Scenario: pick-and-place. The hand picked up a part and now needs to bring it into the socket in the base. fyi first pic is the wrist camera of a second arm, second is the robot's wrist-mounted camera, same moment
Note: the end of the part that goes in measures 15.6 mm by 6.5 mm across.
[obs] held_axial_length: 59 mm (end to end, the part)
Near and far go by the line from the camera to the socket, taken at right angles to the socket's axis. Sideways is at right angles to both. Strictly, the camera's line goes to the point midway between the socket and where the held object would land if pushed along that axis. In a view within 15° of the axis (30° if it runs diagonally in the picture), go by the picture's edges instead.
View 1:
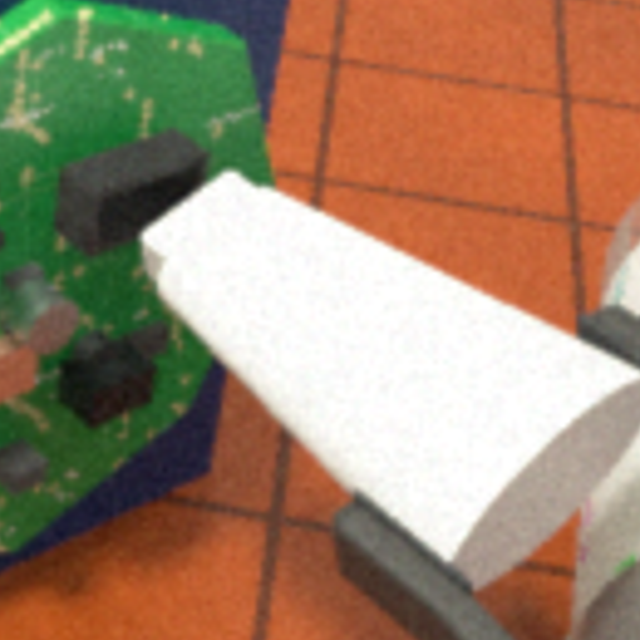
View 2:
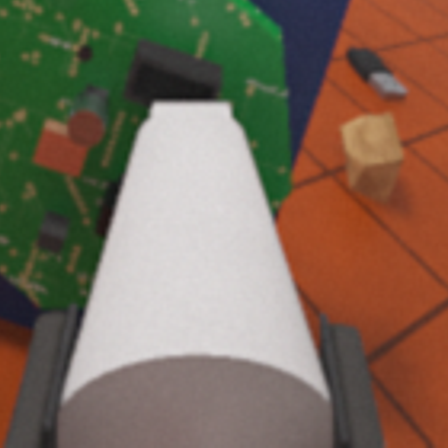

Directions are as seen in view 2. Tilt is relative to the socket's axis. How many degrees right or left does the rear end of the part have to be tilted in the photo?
3° left.

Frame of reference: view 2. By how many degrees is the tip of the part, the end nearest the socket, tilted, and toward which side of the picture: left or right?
3° to the left

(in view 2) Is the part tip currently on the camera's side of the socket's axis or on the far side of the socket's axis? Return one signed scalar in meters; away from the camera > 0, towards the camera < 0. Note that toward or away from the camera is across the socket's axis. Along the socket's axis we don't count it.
0.0043

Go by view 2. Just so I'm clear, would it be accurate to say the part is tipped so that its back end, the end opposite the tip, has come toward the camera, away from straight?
No

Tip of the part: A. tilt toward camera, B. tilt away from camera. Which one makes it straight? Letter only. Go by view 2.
B

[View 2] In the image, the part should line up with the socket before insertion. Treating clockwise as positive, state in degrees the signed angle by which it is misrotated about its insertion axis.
-17°

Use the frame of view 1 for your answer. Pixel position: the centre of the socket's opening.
[149, 204]

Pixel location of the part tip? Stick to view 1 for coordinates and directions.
[186, 220]

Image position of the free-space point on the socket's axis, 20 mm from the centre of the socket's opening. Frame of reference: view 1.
[256, 286]

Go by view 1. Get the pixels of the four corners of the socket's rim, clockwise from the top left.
[101, 199], [202, 162], [195, 210], [95, 247]

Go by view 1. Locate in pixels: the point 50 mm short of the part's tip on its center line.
[491, 440]

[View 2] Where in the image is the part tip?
[190, 118]

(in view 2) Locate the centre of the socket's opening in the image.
[172, 90]

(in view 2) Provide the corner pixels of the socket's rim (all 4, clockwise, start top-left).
[140, 62], [214, 87], [204, 119], [129, 94]

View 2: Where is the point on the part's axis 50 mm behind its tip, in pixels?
[195, 360]

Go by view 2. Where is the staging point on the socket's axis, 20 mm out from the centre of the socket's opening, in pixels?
[166, 156]

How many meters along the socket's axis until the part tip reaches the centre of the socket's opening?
0.0017 m

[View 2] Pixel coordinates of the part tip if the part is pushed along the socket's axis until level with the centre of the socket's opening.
[191, 112]

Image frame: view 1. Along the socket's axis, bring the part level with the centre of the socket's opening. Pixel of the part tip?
[177, 213]
